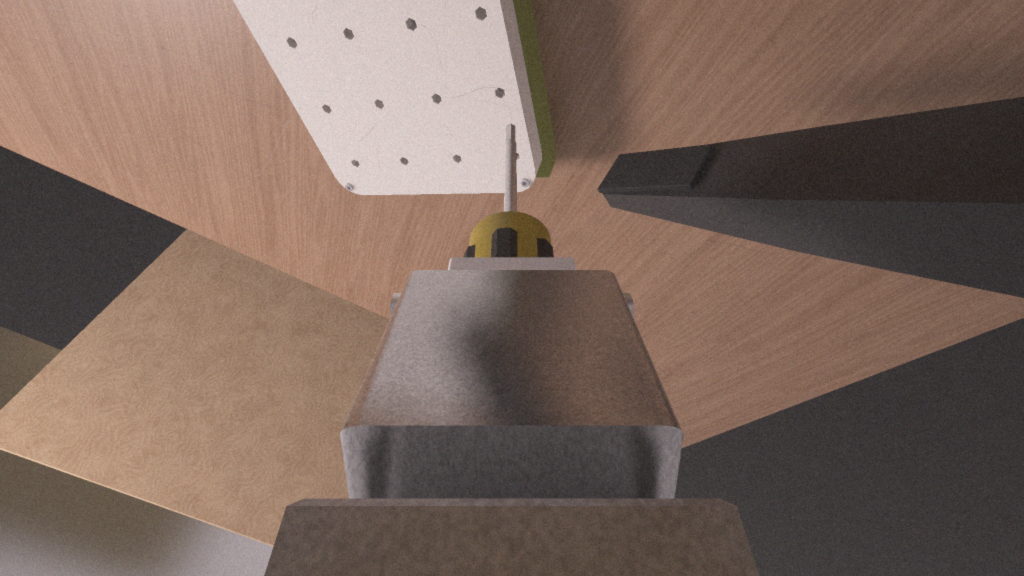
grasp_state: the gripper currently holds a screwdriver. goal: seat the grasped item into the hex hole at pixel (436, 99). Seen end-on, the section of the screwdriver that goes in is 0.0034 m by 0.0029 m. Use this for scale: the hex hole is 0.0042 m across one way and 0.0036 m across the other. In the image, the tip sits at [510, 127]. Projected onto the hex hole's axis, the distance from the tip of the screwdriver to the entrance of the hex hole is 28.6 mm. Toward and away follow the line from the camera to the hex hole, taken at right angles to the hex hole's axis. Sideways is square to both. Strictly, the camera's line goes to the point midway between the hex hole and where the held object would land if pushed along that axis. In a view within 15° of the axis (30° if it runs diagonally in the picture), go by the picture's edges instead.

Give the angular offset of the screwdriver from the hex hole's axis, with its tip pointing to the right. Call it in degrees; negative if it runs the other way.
-10
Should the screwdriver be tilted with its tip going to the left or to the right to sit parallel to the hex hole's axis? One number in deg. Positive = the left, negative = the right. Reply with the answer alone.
-10
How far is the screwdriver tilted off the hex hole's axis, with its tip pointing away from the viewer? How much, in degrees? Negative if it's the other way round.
11
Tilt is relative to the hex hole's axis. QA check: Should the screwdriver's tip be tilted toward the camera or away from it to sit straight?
The tip should be tilted 11° toward the camera.
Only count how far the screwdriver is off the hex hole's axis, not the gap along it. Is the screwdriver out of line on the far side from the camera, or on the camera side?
On the camera side, 28 mm.
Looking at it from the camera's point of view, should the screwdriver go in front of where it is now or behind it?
behind
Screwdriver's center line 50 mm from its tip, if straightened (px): [460, 231]
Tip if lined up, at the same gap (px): [408, 139]
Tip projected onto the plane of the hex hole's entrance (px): [531, 85]
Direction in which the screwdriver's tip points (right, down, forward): [0.00, -0.72, 0.69]
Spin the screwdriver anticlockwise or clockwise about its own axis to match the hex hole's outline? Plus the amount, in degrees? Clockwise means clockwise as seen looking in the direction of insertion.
Can't tell exactly from this view: somewhere between 7° anticlockwise and 39° anticlockwise. I'd look again from closer, or from another side.
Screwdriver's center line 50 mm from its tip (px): [510, 225]
